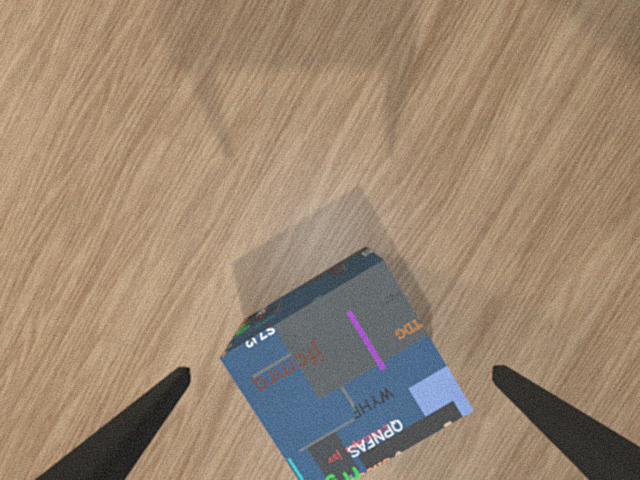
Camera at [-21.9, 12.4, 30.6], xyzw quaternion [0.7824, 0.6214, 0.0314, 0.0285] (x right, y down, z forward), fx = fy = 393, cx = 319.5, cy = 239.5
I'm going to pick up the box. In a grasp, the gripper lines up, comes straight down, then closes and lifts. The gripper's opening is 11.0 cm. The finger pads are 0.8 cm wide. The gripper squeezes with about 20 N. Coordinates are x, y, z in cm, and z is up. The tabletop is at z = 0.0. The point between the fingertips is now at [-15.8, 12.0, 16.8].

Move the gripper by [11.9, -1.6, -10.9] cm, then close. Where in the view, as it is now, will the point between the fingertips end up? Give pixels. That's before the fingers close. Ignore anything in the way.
[347, 478]

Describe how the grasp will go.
It slips out as the fingers close.
